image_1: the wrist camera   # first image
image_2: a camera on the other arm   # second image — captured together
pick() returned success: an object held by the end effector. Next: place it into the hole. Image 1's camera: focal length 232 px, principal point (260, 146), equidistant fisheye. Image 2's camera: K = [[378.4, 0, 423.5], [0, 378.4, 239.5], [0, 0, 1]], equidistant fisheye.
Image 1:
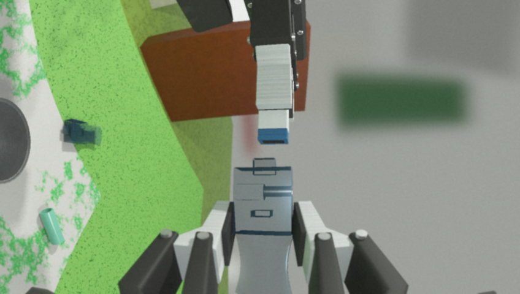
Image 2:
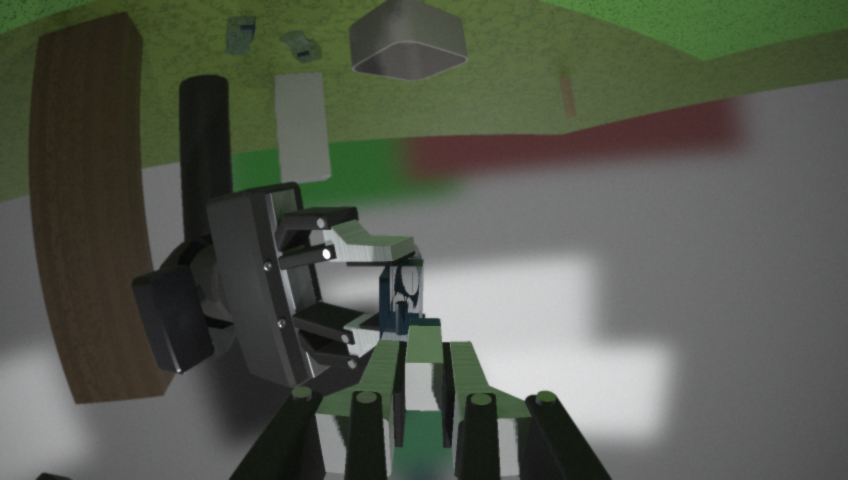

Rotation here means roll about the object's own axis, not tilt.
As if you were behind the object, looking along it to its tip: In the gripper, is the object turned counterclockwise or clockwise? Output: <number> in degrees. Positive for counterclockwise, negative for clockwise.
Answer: +10.0
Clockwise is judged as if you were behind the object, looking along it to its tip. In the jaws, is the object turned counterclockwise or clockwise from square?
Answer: counterclockwise
